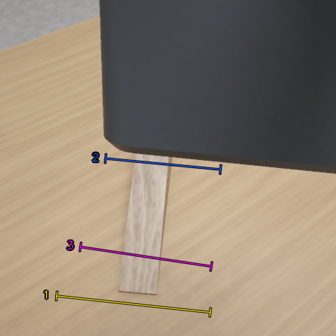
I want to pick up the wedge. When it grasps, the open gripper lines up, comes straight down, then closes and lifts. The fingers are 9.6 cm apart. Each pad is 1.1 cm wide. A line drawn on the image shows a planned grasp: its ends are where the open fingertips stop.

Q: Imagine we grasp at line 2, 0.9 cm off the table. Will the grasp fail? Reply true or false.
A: false
